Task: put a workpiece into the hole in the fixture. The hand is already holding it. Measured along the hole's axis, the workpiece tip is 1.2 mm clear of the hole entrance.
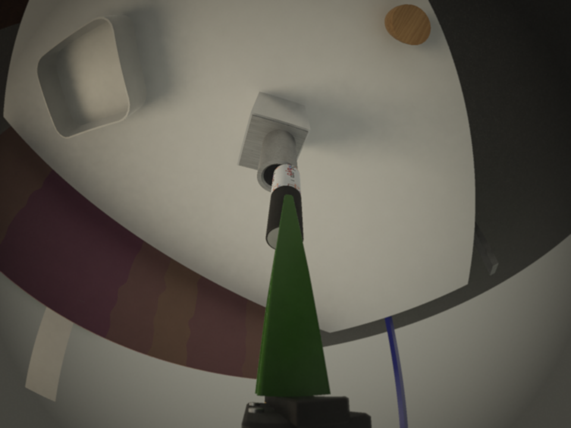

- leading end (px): [286, 175]
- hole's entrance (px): [277, 177]
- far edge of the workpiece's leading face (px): [286, 186]
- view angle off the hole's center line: 36.1°
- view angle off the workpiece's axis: 29.6°
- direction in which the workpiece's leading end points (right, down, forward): [0.02, -0.63, 0.77]
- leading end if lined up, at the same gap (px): [277, 178]
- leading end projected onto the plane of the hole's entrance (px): [286, 174]

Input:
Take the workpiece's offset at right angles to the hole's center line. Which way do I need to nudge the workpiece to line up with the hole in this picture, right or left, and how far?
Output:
Left, 7.3 mm

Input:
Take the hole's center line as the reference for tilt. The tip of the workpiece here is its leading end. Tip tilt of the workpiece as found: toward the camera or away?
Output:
As found, the tip is tilted 6.0° away from the camera.

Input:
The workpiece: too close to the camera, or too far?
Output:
Too close

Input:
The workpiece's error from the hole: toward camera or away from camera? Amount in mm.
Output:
Toward camera, 2.7 mm.
